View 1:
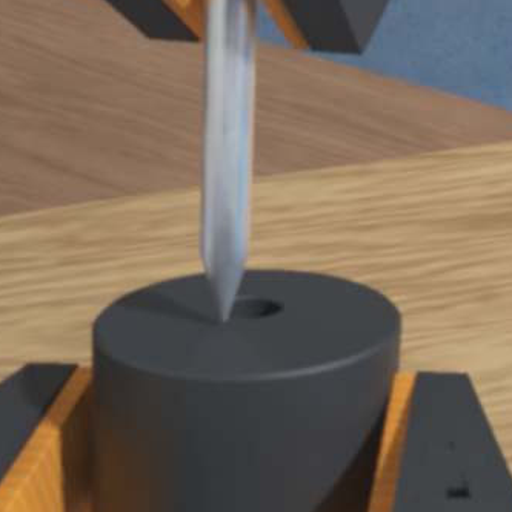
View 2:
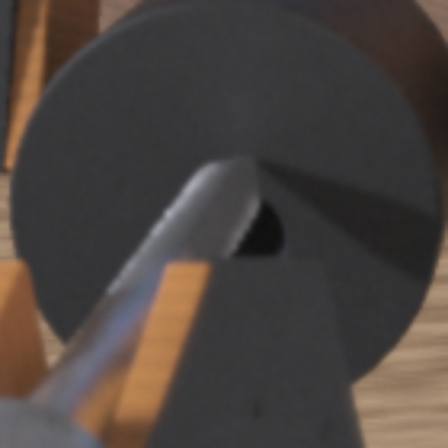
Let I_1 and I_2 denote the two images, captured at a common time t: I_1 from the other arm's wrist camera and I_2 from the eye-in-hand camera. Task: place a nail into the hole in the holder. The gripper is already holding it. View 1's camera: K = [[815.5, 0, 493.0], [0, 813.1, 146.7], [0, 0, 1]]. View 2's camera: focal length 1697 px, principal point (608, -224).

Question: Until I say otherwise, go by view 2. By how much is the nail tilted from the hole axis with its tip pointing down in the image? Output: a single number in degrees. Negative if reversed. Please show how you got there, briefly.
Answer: Tip at (248, 160)
30 mm back along its center line: (74, 417)
If it were straight, that would be at (74, 417)
The difference has a component of 0.0 px up in the image
At about 24.41 px/mm, that's 0.0 / 24.41 = 0.0 mm
Its rear end leans asin(0.0 / 30) = 0° that way
Answer: 0
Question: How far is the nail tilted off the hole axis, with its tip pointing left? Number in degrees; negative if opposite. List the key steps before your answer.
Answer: Tip at (248, 160)
30 mm back along its center line: (74, 417)
If it were straight, that would be at (74, 417)
The difference has a component of 0.0 px right
At about 25.46 px/mm, that's 0.0 / 25.46 = 0.0 mm
Its rear end leans asin(0.0 / 30) = 0° that way
Answer: 0
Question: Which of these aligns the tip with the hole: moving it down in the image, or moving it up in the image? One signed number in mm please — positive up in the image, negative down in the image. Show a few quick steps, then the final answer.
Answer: Tip at (248, 160), hole at (238, 239)
Gap along the axis ≈ 0.5 mm
Pushed straight in, it lands at (250, 157)
Its miss has a component of 81.6 px up in the image
Scale that way ≈ 16.94 px/mm
Offset = 81.6 / 16.94 = 4.8 mm
Answer: -4.8
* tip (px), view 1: (223, 320)
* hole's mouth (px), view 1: (250, 306)
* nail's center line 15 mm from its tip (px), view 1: (227, 137)
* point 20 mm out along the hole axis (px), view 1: (257, 77)
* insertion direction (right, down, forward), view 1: [-0.07, 0.99, 0.15]
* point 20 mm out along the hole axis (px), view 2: (135, 406)
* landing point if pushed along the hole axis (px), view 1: (222, 326)
